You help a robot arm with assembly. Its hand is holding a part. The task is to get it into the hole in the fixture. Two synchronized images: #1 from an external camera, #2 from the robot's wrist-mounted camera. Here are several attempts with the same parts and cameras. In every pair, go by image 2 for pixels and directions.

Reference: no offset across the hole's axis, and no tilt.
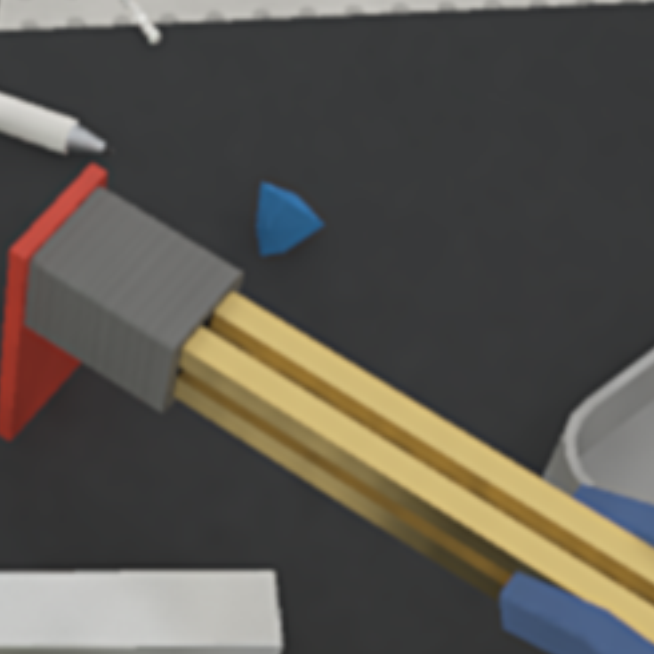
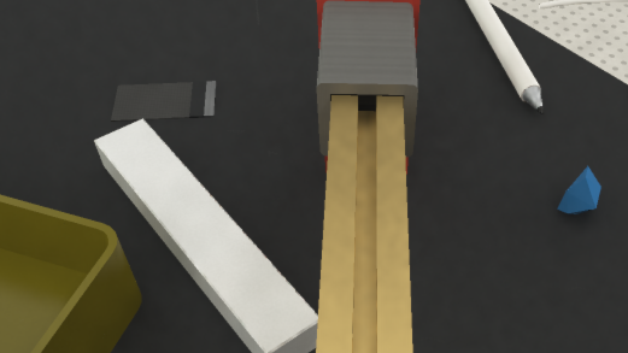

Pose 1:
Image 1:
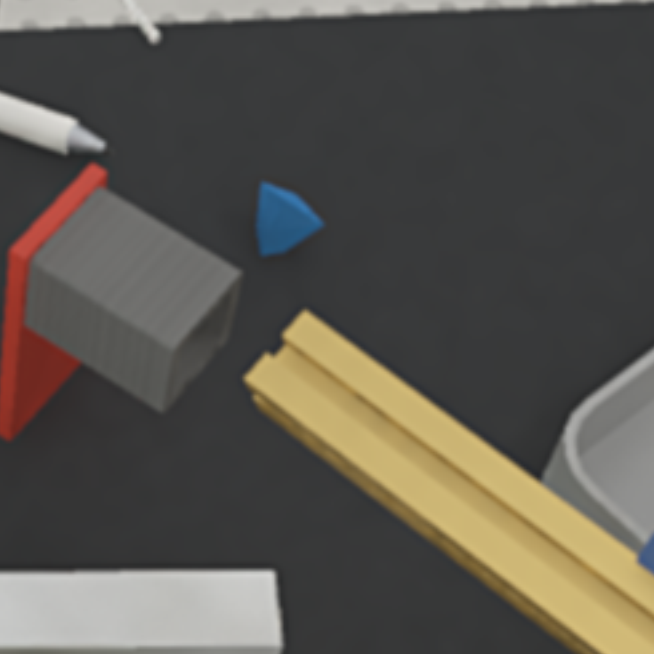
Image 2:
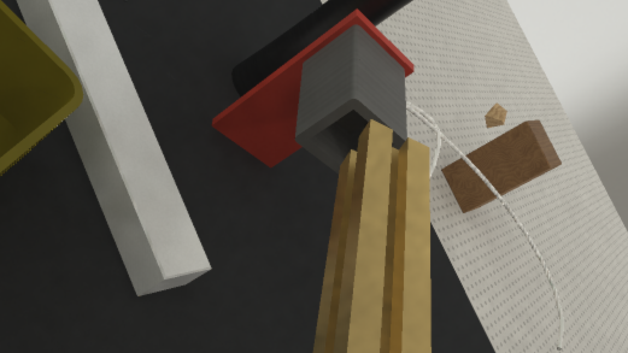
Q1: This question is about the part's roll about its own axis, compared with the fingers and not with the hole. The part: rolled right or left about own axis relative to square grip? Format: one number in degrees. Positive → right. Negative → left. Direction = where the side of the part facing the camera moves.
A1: 27
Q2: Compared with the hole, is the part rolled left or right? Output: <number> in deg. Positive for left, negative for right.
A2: 21
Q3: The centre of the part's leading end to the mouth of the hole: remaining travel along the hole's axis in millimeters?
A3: 21.4 mm

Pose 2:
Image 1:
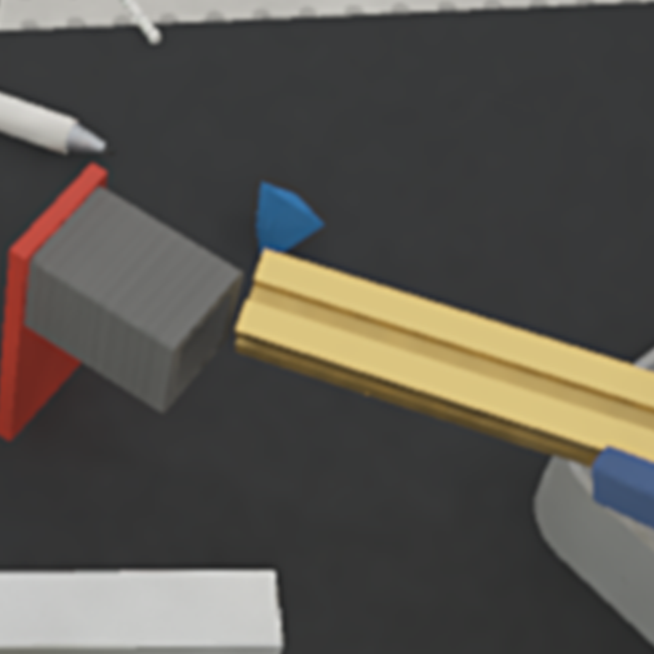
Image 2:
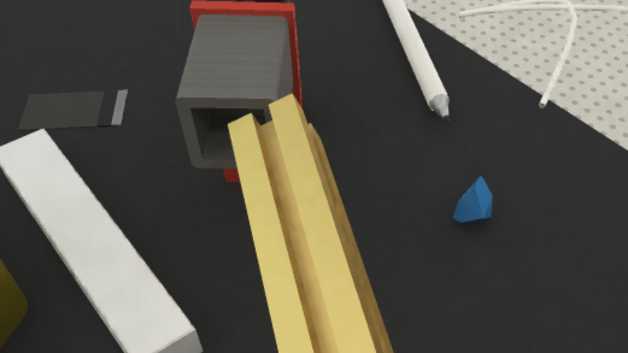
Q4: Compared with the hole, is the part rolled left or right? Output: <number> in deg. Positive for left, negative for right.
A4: 21
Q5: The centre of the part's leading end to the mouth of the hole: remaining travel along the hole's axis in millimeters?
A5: 3.6 mm

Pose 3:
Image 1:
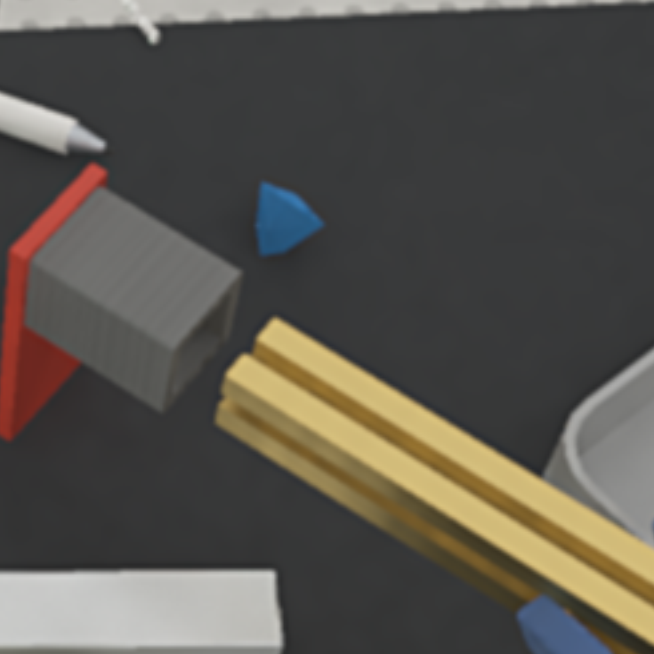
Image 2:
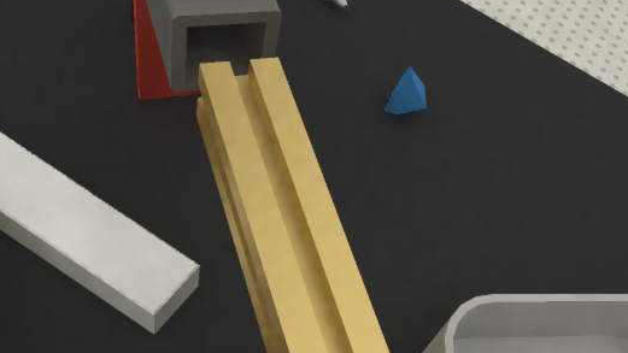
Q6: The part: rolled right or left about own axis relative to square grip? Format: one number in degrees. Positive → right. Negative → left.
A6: 14
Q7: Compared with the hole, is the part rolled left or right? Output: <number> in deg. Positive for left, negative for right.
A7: 0
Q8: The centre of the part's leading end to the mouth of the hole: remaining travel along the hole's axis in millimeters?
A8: 11.9 mm
